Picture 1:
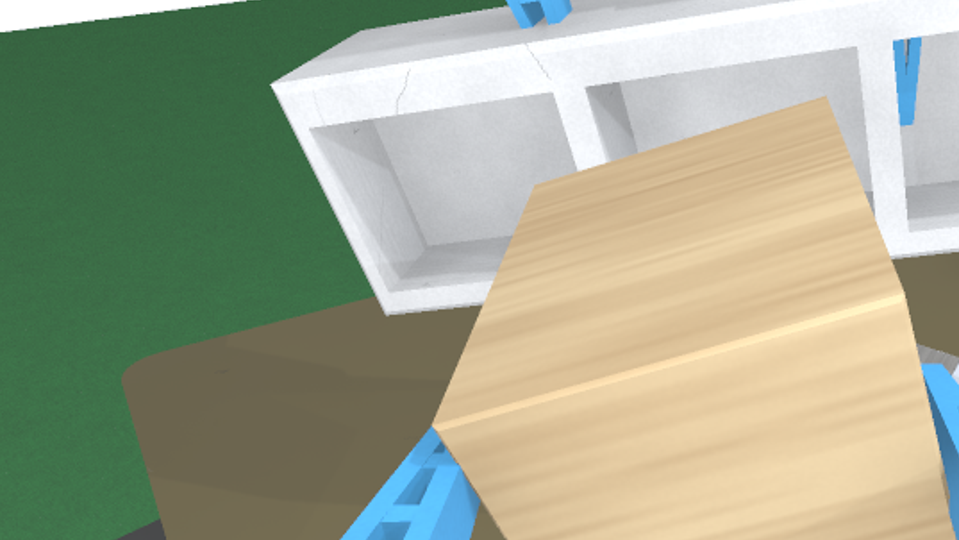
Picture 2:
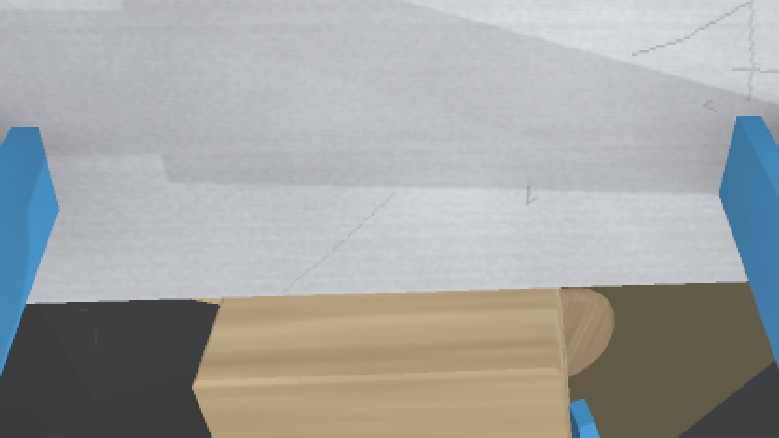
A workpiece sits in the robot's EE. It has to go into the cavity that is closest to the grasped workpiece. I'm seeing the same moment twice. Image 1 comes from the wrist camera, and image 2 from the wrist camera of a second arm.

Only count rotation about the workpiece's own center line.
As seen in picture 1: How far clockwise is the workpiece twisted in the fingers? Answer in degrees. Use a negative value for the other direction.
-17.4
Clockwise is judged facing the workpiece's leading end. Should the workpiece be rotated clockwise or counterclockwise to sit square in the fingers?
counterclockwise
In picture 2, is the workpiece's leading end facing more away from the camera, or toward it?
toward
